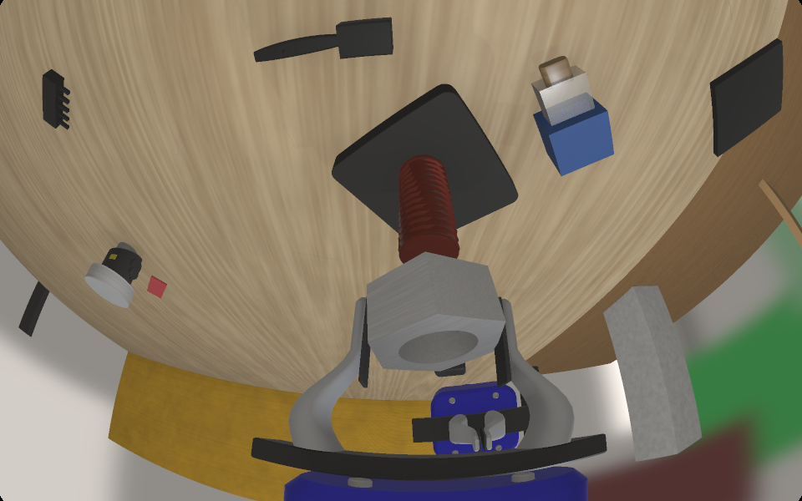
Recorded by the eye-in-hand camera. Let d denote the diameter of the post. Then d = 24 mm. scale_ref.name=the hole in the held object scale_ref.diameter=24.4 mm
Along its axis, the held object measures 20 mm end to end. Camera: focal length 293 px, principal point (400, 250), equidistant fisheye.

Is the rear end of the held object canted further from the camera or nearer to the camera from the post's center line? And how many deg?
Nearer, 4°

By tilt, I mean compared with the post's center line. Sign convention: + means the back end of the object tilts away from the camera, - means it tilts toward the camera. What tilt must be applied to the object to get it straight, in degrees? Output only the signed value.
+4

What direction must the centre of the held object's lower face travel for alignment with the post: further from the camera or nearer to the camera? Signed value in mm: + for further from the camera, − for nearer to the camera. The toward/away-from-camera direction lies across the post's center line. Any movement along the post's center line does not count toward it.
+2

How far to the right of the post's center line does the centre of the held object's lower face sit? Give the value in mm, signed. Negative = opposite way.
-1

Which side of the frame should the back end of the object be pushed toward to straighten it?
Left

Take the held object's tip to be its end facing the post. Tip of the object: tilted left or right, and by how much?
Left by 5°
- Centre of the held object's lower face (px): (429, 294)
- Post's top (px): (429, 255)
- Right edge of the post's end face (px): (457, 253)
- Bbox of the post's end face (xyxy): [400, 237, 457, 272]
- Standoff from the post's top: 18 mm
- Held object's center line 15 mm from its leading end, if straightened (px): (431, 335)
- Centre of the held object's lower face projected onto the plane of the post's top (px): (427, 253)
